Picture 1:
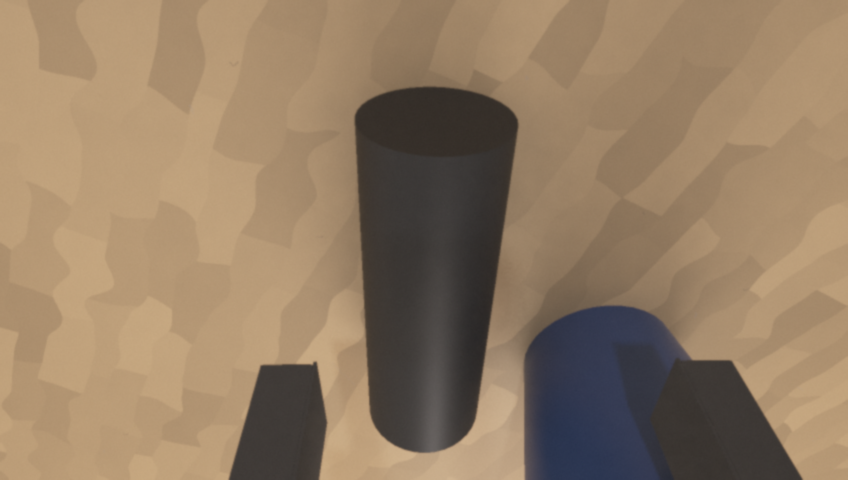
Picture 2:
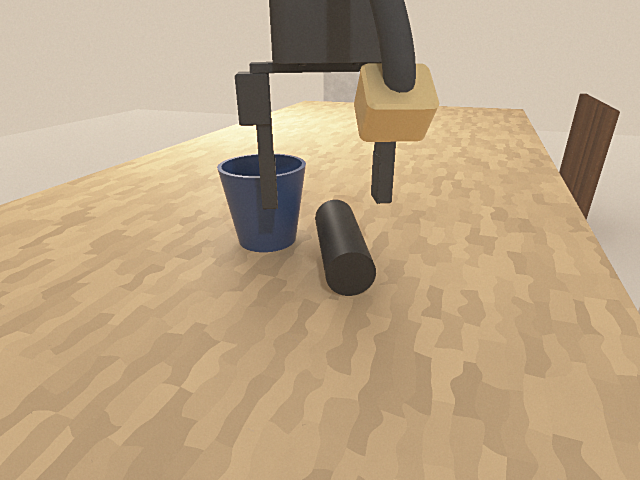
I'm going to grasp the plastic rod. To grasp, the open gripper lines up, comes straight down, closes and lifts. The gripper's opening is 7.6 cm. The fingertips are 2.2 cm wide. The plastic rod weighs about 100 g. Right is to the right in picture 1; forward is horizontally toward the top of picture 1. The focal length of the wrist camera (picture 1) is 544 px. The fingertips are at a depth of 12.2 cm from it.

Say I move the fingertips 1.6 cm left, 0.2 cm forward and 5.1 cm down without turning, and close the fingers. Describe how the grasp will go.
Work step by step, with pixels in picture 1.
Open fingertips: [291, 248] and [548, 246]
Their height above the table: 0.7 cm
Way in: clear.
The fingers overlap it by 3.0 cm from their tips.
Width at the pads: 3.6 cm
Once gripped, the pads press on it head-on.
Weight: about 100 g
Center of mass: [428, 290], 0.7 cm horizontally from the middle of where it's gripped
The pads can hold that.
Answer: It's held firmly, and lifts cleanly.

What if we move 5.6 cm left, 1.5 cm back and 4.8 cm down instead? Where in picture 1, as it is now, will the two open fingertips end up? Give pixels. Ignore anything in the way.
[167, 295] and [414, 293]
